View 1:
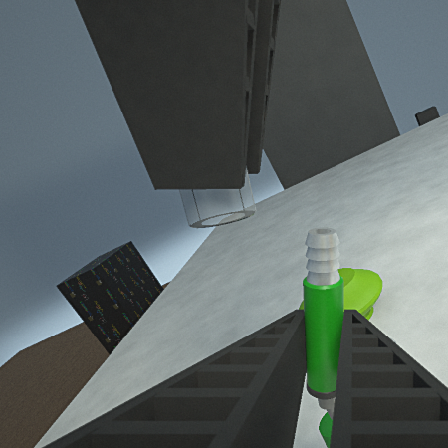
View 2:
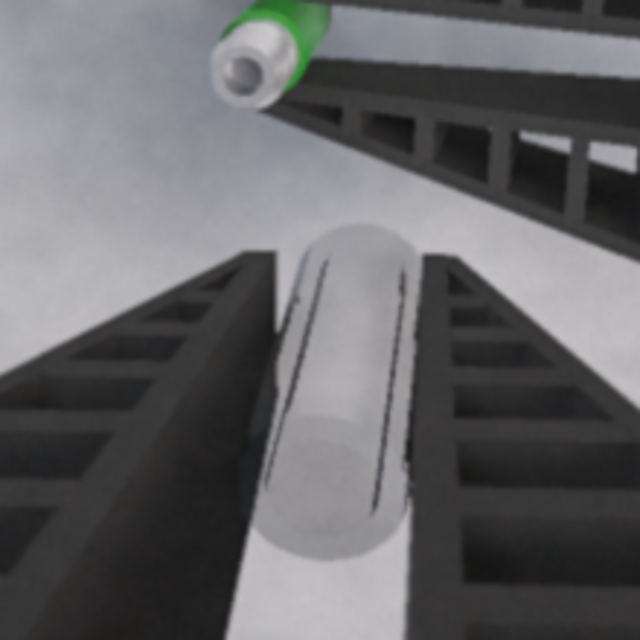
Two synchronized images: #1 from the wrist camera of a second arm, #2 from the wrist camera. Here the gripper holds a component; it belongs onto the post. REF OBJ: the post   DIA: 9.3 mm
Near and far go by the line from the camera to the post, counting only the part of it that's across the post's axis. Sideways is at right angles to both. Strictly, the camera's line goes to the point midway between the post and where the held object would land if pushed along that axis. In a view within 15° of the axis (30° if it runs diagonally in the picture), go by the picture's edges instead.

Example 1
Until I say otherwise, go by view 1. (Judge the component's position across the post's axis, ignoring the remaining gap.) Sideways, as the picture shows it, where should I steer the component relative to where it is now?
Further right
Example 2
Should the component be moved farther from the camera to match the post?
Yes
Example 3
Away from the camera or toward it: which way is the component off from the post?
toward
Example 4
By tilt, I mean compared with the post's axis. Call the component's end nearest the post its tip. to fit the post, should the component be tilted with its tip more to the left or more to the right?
left
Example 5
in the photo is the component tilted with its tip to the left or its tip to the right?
right
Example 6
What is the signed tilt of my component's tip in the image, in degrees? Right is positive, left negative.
9°
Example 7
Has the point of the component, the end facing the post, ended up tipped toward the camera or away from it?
Toward the camera
